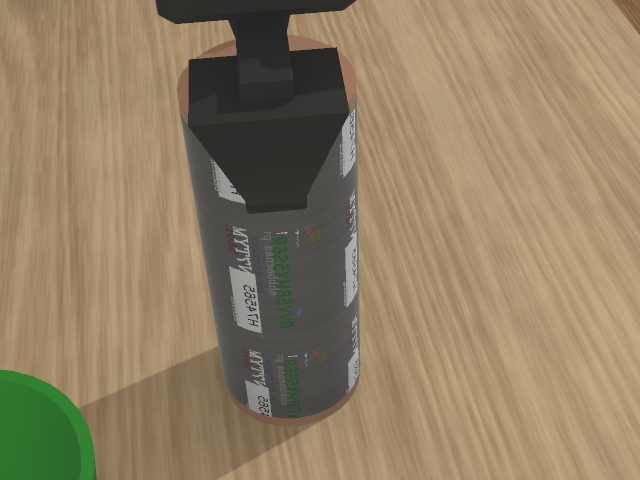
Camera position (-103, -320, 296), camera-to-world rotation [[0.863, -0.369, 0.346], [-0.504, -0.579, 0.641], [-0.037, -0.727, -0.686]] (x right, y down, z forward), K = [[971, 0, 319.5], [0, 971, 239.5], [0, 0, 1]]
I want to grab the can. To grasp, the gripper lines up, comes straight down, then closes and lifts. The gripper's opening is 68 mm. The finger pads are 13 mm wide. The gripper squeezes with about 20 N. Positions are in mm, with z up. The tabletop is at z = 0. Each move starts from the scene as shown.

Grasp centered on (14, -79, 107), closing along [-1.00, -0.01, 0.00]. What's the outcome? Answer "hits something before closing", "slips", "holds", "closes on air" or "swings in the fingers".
hits something before closing

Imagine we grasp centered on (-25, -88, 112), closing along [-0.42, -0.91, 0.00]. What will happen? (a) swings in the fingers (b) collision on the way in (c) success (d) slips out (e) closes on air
d

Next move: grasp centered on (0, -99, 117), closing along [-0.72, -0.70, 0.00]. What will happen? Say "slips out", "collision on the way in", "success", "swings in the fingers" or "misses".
success
